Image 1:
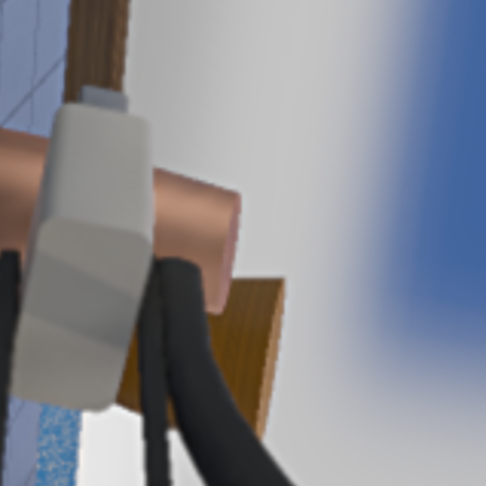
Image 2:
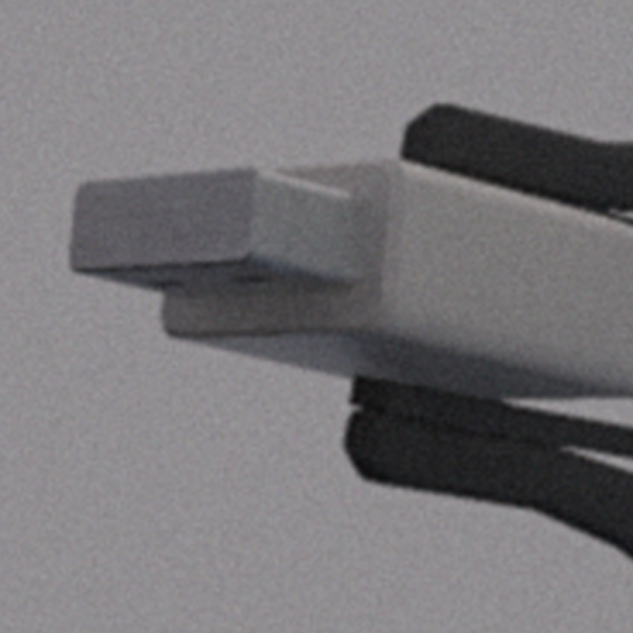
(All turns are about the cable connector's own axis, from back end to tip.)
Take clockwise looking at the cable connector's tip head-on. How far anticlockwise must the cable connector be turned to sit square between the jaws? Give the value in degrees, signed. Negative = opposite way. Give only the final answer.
-10
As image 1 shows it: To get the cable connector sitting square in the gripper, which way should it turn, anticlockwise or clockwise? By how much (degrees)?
10 degrees anticlockwise
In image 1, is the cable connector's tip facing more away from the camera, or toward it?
Away
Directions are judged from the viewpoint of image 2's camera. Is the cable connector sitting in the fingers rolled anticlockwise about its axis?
Yes
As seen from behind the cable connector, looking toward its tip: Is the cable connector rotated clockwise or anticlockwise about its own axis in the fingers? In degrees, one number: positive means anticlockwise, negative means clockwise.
-10
